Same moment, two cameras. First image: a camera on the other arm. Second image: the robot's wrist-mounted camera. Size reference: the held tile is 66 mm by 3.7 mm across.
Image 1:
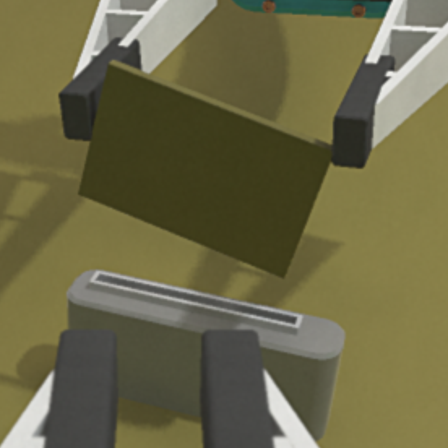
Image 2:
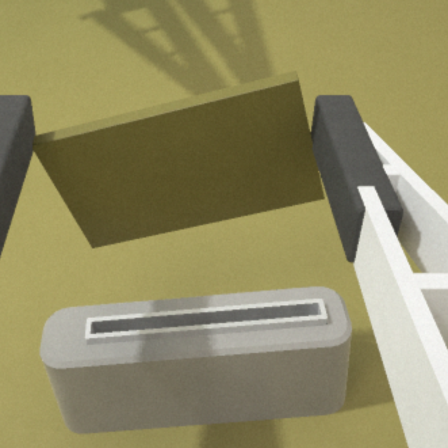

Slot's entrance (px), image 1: x=194, y=298
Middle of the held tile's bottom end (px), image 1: x=181, y=233
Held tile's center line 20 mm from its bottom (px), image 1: x=199, y=174
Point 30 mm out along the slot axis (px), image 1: x=200, y=215
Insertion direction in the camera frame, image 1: [-0.04, 0.78, 0.62]
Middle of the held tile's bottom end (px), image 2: x=204, y=219
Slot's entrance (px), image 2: x=204, y=318
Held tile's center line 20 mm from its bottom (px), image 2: x=184, y=170
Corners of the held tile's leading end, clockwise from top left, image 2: x=93, y=238, x=322, y=189, x=325, y=199, x=92, y=249
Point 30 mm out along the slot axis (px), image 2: x=196, y=245
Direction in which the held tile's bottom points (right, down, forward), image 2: [0.29, 0.73, 0.62]
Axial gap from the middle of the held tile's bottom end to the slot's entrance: 29 mm
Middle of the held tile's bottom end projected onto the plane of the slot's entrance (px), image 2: x=211, y=289
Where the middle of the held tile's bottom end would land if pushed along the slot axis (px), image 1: x=176, y=313

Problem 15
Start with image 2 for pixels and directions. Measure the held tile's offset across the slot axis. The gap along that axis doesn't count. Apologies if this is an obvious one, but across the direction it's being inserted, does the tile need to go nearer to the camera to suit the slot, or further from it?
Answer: nearer

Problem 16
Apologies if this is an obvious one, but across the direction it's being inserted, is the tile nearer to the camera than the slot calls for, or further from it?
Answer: further

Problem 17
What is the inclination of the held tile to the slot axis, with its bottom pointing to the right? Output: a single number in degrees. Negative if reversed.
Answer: 11

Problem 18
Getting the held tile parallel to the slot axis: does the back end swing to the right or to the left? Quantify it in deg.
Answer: Right, 11°

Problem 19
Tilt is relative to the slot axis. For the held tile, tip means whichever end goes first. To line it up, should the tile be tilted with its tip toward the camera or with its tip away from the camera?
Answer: Tilt it 4° with its tip toward the camera.

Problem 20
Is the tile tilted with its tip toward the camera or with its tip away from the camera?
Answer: It's tilted 4° with its tip away from the camera.

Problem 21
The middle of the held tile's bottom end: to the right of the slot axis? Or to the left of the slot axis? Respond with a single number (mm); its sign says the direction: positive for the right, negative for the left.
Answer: 3

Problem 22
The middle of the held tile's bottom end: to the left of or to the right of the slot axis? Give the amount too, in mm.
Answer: Right, 3 mm
